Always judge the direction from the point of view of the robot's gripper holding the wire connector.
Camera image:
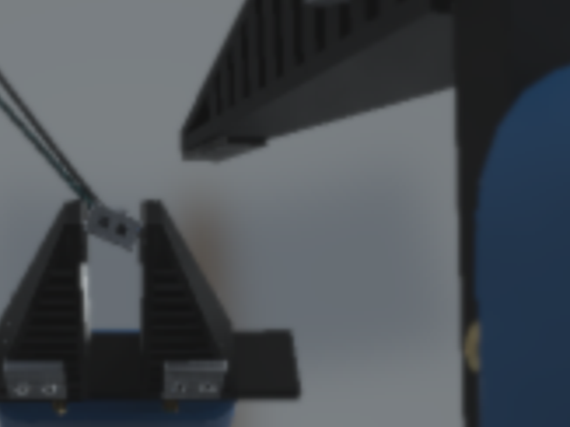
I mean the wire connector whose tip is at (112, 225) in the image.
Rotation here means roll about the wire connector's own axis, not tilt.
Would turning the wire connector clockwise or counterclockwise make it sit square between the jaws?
clockwise
